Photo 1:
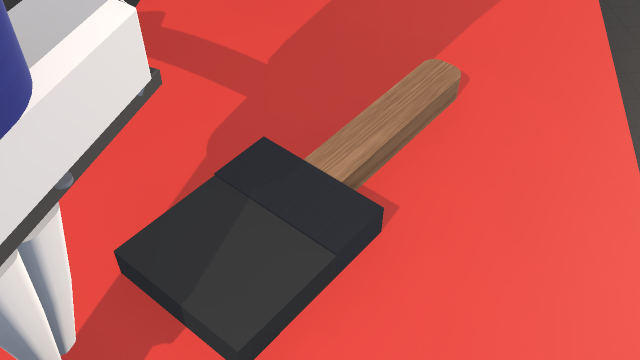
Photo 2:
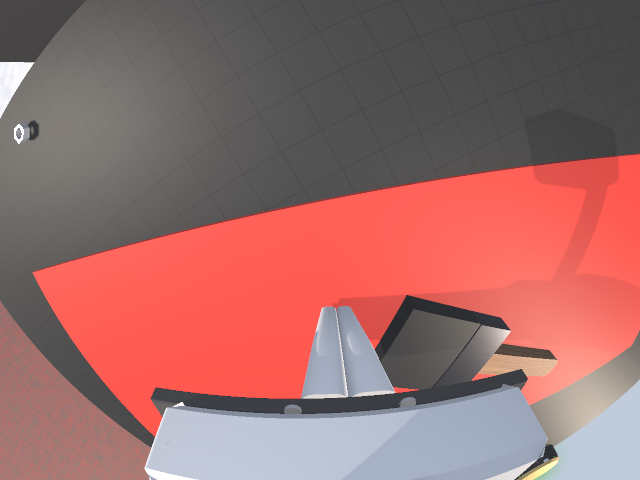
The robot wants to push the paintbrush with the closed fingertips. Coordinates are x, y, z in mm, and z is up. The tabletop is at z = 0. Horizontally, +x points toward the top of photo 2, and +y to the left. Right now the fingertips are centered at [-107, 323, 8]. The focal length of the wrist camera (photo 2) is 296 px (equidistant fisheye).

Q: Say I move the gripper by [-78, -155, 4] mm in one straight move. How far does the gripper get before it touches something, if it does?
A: About 27 mm

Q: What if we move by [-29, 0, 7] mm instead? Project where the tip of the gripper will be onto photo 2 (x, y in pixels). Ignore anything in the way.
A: [335, 364]
